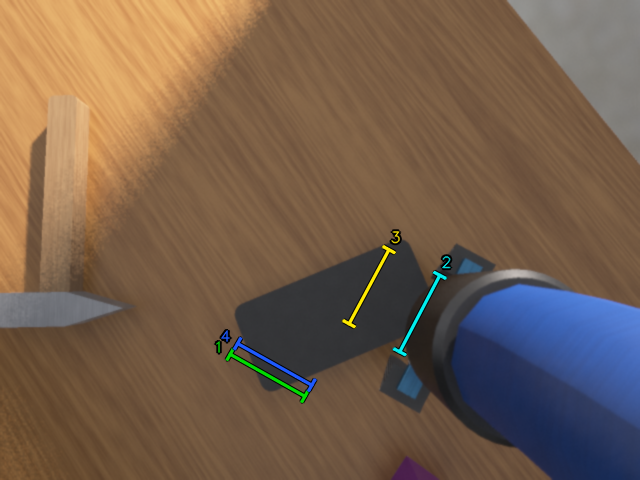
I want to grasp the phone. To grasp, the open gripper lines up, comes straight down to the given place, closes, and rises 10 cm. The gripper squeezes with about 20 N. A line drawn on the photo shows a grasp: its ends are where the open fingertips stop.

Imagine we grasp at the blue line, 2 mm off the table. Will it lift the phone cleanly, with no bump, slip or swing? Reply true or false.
false
